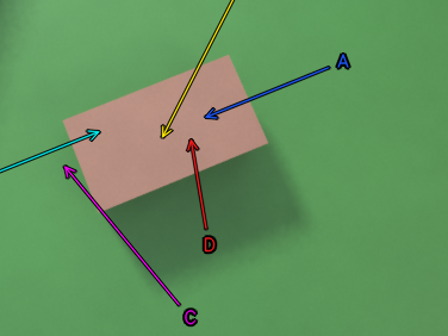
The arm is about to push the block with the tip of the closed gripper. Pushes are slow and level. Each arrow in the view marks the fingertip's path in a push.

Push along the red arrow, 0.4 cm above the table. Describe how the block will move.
It slides, and turns counterclockwise by about 30° (seen from above).
